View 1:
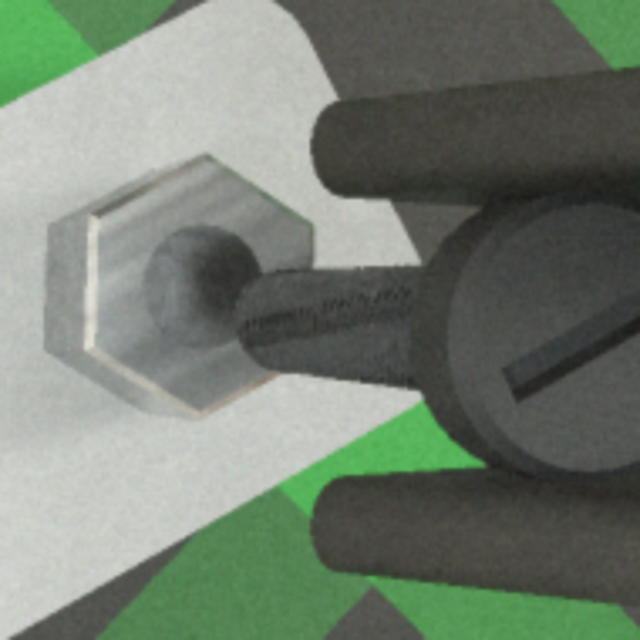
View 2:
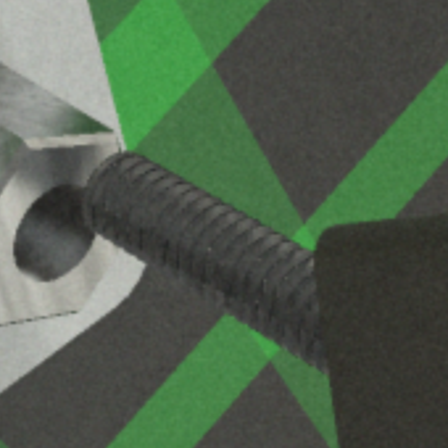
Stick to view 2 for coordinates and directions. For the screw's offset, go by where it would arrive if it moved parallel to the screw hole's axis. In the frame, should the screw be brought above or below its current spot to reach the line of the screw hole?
Below
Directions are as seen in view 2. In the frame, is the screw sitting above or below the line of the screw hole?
Above
